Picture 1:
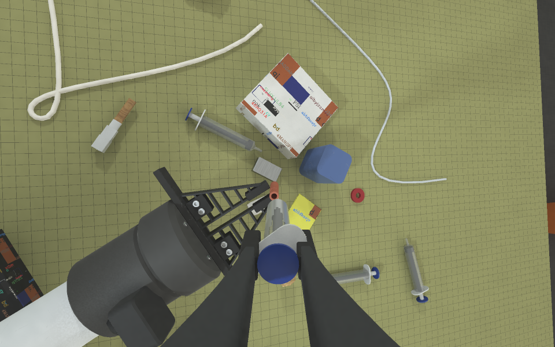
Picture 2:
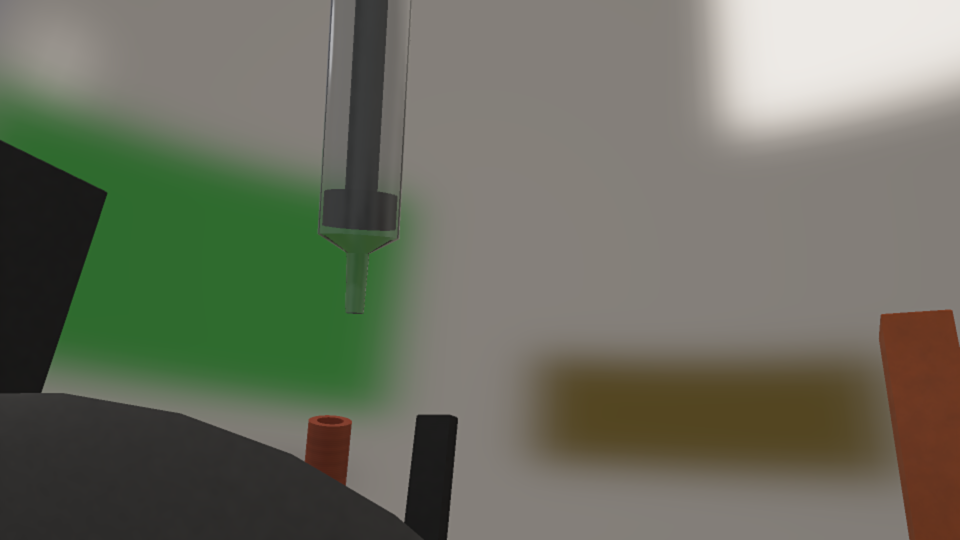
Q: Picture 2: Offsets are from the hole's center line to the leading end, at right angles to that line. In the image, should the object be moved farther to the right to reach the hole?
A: No
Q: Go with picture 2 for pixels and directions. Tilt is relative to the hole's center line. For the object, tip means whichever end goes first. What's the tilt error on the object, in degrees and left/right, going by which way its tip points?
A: 2.2° right
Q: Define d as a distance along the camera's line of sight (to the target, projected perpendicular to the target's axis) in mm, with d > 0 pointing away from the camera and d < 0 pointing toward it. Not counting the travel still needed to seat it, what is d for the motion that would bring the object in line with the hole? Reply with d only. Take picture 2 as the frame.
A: -1.4
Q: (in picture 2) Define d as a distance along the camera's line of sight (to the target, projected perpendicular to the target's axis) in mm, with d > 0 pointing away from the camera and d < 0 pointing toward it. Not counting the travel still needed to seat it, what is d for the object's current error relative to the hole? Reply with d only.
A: 1.4
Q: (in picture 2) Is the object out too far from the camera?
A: Yes
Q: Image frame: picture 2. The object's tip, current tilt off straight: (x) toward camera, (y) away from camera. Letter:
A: x
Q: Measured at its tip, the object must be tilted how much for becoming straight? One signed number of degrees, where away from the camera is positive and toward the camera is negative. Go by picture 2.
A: +1.8°
